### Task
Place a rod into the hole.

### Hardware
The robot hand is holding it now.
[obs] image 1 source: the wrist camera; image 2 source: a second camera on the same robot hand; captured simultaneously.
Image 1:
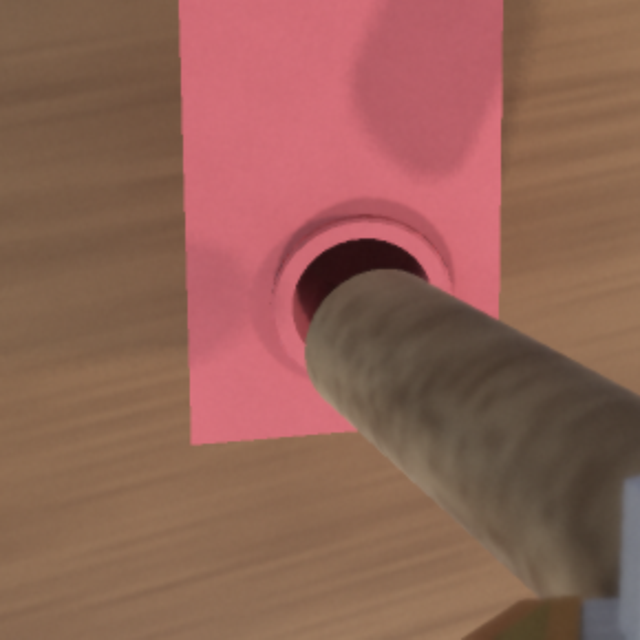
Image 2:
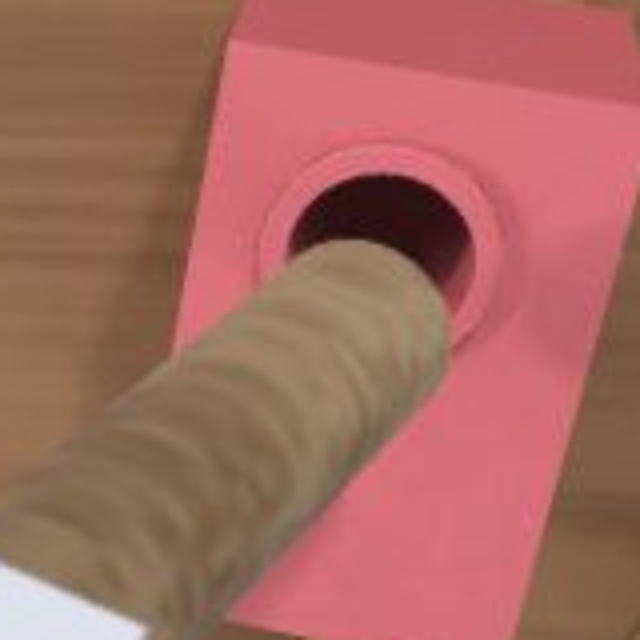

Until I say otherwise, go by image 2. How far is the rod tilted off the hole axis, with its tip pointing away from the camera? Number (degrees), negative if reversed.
-1
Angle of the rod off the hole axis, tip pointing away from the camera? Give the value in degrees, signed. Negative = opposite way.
-1
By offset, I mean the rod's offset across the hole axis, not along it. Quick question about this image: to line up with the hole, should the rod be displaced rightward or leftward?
It should be displaced rightward.
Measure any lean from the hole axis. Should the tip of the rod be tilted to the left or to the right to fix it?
The tip should be tilted to the left.
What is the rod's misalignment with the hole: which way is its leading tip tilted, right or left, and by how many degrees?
Right, 18 degrees
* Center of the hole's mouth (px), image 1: [363, 304]
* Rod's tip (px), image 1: [378, 341]
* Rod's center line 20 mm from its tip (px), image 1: [460, 400]
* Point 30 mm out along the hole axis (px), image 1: [373, 408]
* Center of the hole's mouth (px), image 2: [379, 262]
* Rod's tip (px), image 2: [357, 332]
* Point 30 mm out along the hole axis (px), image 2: [366, 403]
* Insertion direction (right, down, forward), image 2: [0.24, -0.41, 0.88]
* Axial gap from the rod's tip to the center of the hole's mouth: 14.8 mm
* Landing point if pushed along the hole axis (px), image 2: [364, 268]
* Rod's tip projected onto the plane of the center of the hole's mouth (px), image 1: [373, 297]
